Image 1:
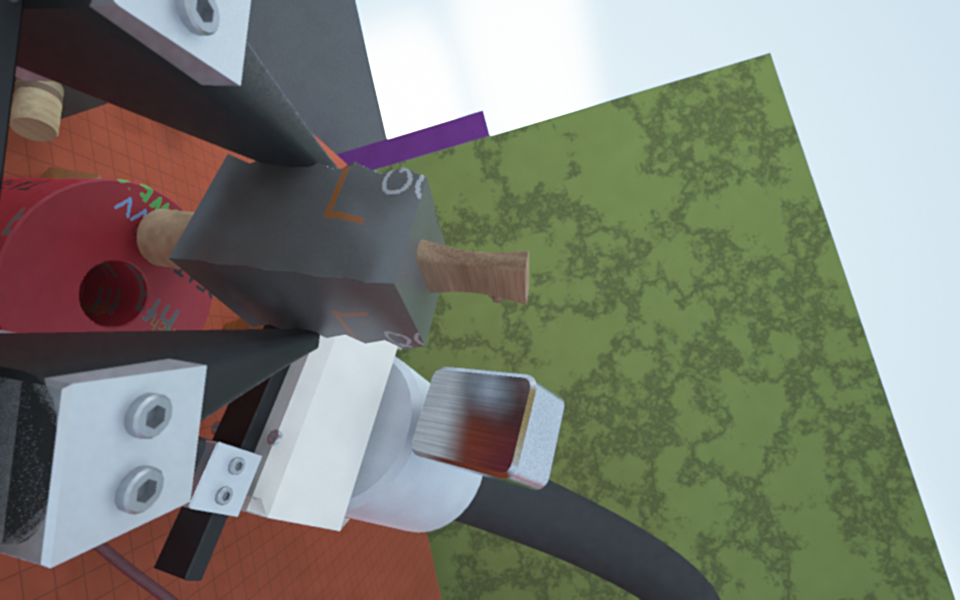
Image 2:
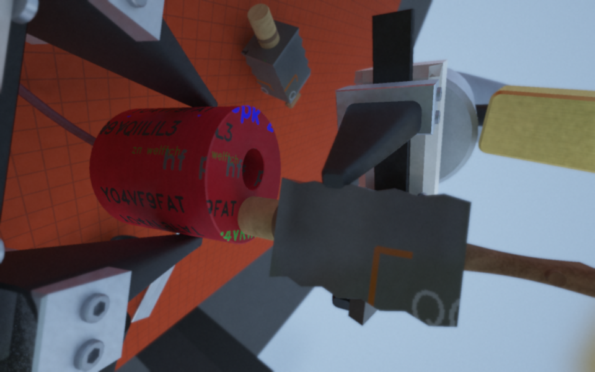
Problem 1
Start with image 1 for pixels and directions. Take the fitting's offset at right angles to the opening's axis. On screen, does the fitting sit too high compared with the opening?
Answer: Yes
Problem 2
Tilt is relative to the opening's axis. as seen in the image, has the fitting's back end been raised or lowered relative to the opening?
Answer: it's been lowered.
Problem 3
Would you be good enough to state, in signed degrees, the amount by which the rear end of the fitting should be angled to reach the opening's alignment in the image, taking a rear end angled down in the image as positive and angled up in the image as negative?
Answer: -2°
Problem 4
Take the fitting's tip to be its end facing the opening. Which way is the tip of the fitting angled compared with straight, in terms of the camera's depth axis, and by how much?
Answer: Toward the camera, 7°
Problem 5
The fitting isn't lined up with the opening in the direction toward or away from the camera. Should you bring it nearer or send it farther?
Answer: Nearer
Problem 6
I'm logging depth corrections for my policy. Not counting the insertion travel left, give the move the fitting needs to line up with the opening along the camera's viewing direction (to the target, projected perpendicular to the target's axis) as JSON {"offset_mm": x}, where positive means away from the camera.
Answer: {"offset_mm": -8.4}
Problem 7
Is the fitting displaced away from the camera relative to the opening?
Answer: Yes
